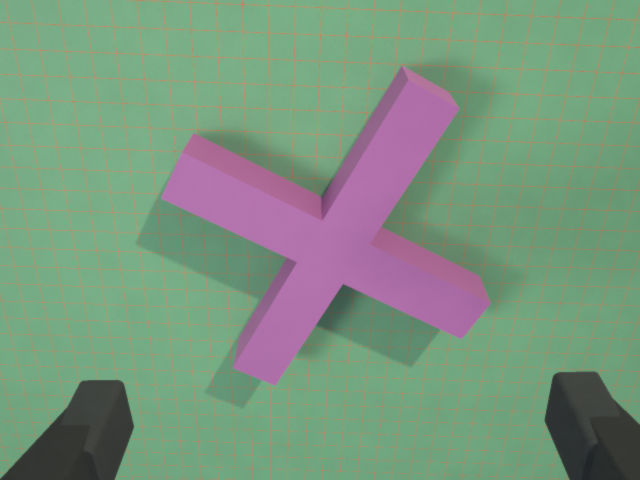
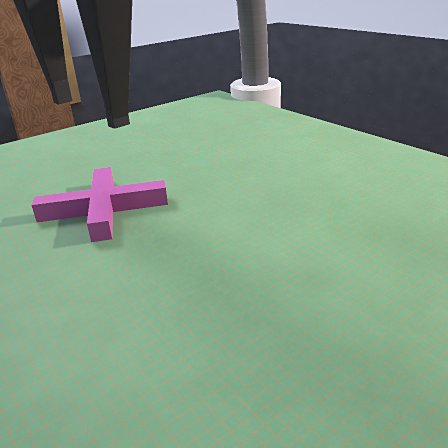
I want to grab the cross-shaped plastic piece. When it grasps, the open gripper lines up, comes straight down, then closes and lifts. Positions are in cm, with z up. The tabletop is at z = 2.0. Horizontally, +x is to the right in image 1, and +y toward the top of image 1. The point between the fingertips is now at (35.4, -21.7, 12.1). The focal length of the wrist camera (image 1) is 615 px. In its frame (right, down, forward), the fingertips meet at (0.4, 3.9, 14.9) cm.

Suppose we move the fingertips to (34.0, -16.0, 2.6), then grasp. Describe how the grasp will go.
A finger catches its edge, and pushes it aside.

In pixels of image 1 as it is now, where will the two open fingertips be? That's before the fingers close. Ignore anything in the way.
(143, 74) and (446, 66)

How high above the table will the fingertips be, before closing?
0.6 cm

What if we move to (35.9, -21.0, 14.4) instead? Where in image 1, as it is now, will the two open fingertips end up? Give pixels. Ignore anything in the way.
(119, 458) and (615, 451)

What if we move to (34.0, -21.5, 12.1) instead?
(72, 397) and (492, 390)

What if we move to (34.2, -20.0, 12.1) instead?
(69, 349) and (510, 341)
